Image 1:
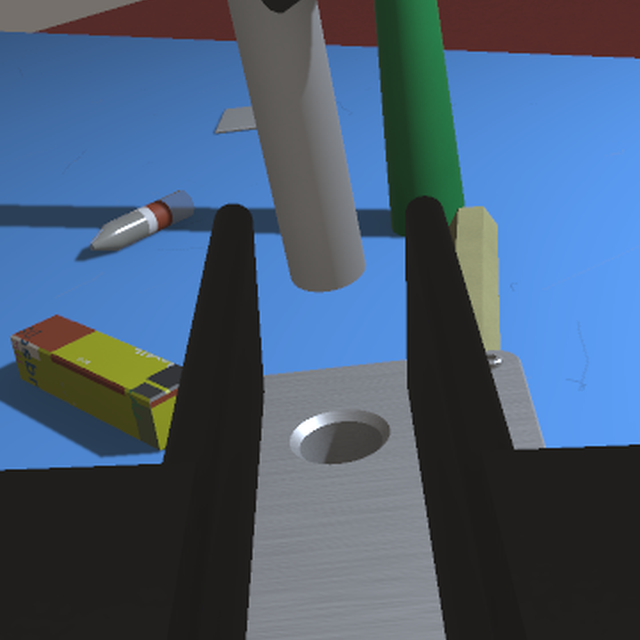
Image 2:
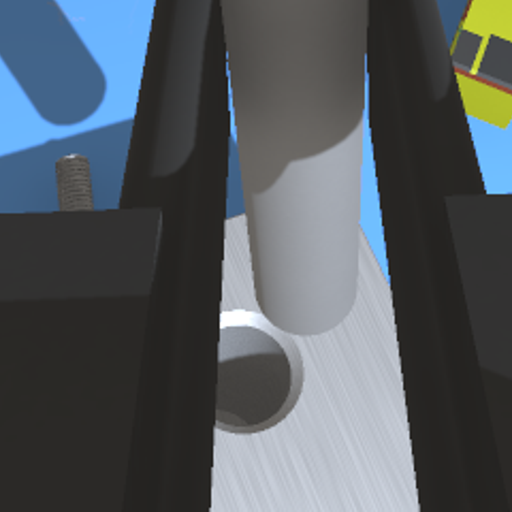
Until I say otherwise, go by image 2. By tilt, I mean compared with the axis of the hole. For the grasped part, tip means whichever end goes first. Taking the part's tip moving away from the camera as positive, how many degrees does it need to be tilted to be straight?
-5°
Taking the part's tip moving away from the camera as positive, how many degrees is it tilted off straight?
5°
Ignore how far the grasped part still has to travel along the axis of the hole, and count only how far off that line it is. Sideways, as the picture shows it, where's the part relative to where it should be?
Too far right
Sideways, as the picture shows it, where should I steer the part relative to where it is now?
Further left
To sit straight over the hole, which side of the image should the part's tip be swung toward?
Left
